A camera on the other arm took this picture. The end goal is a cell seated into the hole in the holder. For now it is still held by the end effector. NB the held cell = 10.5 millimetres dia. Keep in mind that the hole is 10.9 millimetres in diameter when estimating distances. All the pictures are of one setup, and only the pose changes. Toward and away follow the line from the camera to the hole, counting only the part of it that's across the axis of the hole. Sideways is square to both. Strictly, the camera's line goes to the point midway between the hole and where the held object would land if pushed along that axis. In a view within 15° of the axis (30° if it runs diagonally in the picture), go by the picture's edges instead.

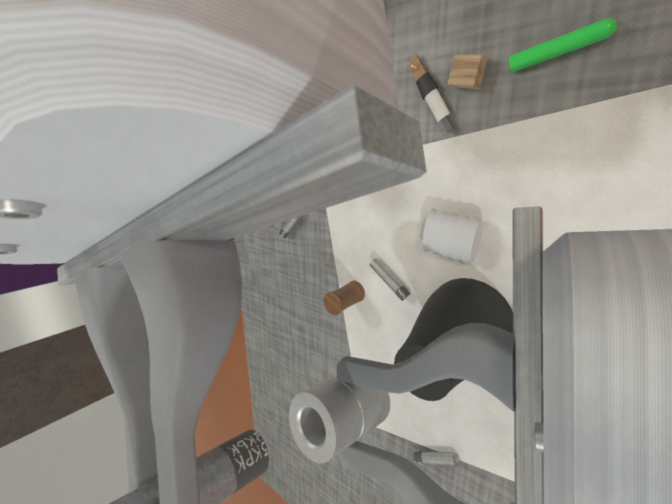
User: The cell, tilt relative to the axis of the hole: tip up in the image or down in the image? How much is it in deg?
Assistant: 2 degrees up
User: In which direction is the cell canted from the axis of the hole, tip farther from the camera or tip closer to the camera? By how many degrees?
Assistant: 4 degrees farther
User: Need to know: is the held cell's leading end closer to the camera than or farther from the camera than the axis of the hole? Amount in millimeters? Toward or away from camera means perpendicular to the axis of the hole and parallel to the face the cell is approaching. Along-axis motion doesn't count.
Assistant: 2.3 mm closer
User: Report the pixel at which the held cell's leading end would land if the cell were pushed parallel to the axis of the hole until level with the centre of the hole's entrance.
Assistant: [313, 419]

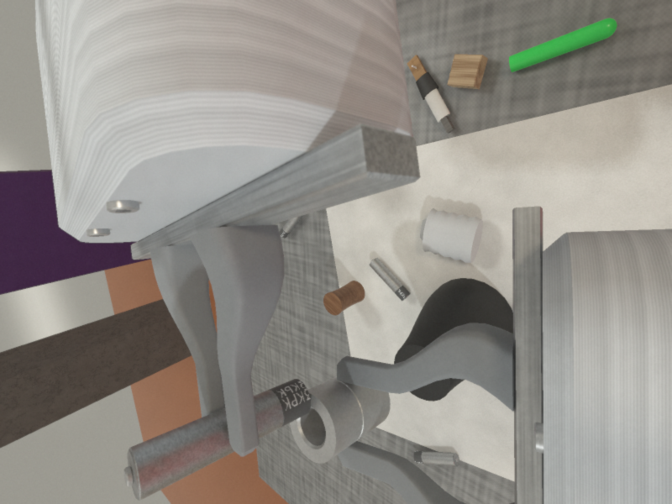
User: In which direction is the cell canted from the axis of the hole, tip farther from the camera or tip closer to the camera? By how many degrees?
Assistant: 7 degrees closer
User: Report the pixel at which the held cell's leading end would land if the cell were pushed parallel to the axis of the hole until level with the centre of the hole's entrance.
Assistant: [302, 395]

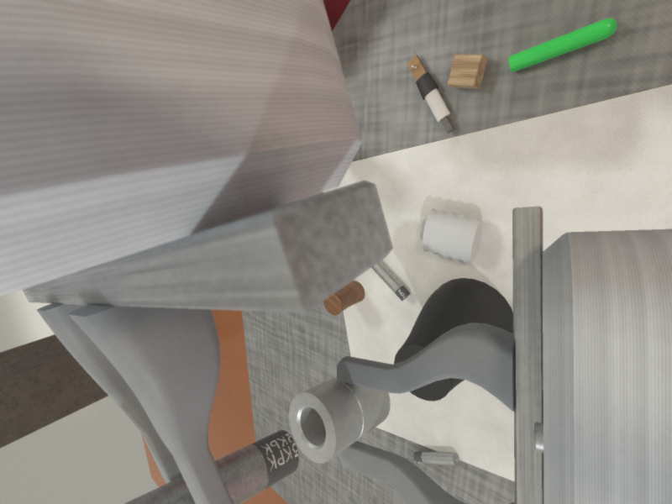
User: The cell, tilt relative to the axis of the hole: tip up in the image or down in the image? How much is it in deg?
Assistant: 2 degrees down
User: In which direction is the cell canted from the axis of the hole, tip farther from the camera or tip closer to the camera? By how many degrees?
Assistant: 2 degrees closer
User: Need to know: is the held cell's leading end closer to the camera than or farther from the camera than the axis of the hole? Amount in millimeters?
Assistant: 1.1 mm closer
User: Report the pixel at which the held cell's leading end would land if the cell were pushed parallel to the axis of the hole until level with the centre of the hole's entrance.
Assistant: [316, 433]
